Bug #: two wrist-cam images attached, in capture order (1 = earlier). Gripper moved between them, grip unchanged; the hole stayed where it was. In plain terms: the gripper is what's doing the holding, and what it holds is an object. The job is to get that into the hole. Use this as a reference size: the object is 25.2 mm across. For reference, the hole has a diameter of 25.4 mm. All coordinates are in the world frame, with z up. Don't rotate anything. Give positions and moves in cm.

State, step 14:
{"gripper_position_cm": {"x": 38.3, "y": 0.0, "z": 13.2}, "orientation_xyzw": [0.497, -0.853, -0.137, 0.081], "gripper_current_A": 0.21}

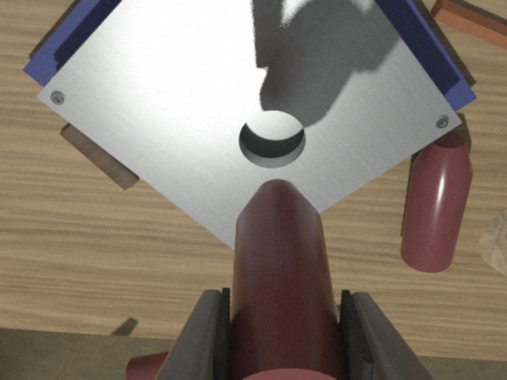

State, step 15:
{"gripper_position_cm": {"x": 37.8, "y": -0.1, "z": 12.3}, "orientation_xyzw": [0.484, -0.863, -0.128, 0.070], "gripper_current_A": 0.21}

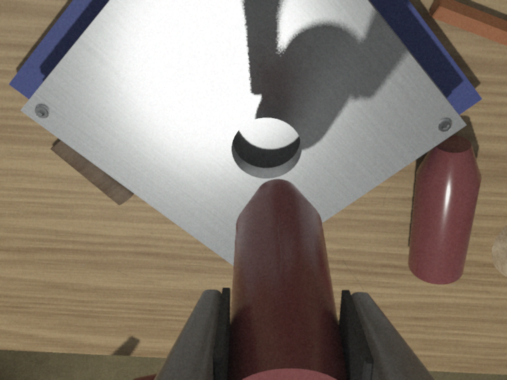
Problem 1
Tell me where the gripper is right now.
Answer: {"x": 37.8, "y": -0.1, "z": 12.3}
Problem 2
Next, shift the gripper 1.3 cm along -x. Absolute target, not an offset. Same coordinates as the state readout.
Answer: {"x": 36.5, "y": -0.1, "z": 12.3}
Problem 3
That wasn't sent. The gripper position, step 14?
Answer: {"x": 38.3, "y": 0.0, "z": 13.2}
